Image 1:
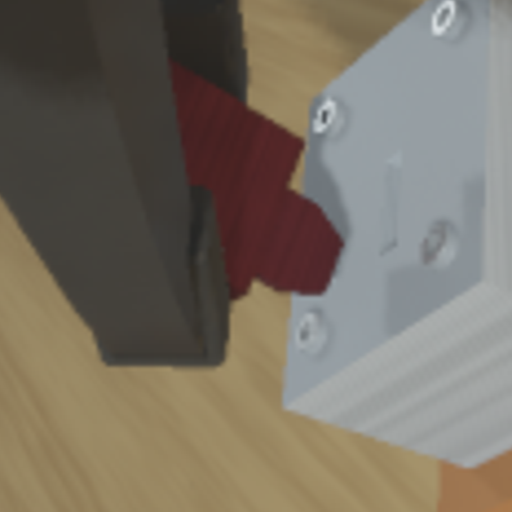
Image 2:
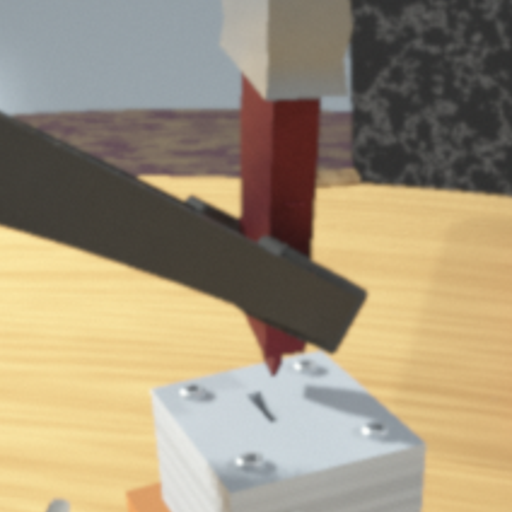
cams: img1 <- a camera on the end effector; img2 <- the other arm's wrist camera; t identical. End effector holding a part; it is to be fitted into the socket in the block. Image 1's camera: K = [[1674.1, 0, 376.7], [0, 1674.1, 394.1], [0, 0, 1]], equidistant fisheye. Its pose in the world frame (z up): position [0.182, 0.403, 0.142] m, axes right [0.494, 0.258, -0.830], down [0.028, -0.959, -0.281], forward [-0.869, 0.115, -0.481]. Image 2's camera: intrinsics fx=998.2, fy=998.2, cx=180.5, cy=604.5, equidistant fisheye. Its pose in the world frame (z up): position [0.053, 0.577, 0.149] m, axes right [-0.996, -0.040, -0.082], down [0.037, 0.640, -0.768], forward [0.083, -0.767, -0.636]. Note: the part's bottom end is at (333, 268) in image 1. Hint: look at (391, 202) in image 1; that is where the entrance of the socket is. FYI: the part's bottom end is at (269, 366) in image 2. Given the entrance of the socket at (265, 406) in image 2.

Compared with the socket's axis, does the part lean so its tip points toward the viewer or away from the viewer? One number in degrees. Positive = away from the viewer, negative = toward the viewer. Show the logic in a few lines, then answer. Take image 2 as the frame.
If it were straight, the part would be seen about 64° from end-on
It's seen about 54° from end-on
Its rear end leans 64 - 54 = 10° toward the viewer, so its tip points away from the viewer
Final answer: 10
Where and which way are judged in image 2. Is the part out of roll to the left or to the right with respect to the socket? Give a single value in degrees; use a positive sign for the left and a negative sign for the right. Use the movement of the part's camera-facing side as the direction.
8
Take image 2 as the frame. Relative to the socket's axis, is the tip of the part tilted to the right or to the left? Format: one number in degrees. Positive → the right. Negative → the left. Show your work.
Tip at (269, 366)
50 mm back along its center line: (279, 73)
If it were straight, that would be at (253, 59)
The difference has a component of 24.6 px to the right
At about 7.28 px/mm, that's 24.6 / 7.28 = 3.4 mm
Its rear end leans asin(3.4 / 50) = 4° that way, so its tip points to the left
Final answer: -4
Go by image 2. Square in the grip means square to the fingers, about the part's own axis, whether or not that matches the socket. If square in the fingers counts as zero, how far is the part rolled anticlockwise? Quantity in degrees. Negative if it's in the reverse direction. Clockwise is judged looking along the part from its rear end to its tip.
-12
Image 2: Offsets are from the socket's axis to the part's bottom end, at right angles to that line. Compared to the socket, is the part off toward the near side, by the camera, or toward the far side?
Toward the far side, 7.4 mm.
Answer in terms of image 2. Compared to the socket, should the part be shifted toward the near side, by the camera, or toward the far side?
Toward the near side, 7.4 mm.
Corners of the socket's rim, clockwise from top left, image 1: (385, 161), (402, 149), (396, 245), (379, 257)
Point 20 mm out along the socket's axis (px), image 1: (196, 124)
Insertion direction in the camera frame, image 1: [0.83, 0.28, 0.48]
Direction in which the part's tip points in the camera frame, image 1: [0.80, 0.44, 0.40]
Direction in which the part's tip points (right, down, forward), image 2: [0.02, 0.65, 0.76]
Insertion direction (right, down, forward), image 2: [0.08, 0.77, 0.64]
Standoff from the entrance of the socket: 3.3 mm
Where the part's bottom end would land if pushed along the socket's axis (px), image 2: (270, 384)
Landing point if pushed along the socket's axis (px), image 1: (364, 280)
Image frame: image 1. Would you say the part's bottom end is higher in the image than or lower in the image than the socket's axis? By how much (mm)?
Lower, 7.4 mm
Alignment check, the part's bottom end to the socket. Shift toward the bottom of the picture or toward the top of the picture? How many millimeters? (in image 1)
Up, 7.4 mm
